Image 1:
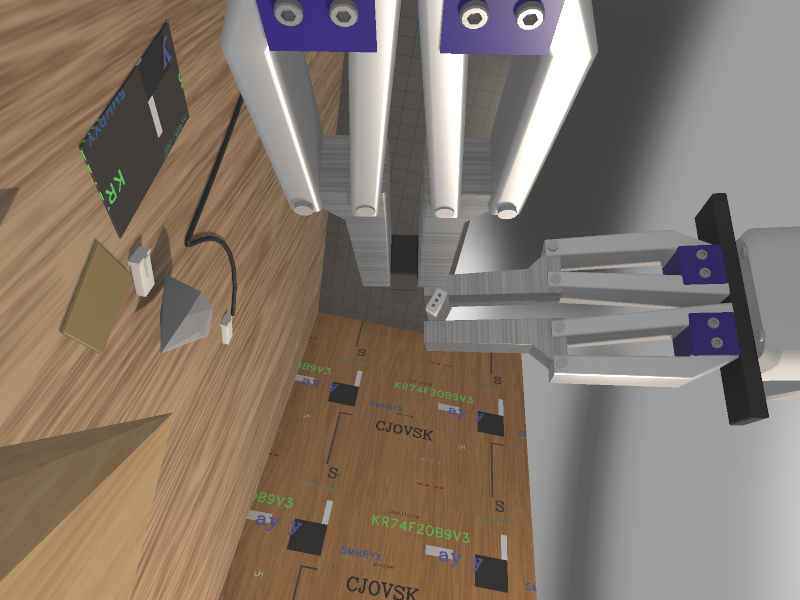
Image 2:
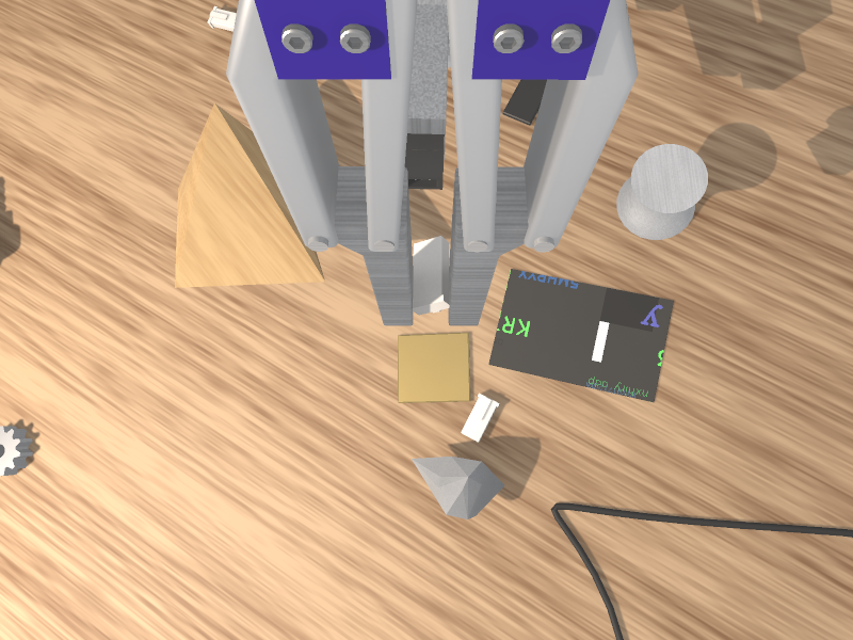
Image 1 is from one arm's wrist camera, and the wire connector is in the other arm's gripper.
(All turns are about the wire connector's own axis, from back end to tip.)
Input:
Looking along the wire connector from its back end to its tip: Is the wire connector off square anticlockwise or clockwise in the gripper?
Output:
Anticlockwise
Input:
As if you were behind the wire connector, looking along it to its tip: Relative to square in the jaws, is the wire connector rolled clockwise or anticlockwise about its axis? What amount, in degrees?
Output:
Anticlockwise, 31°
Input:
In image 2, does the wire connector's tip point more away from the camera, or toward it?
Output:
Away
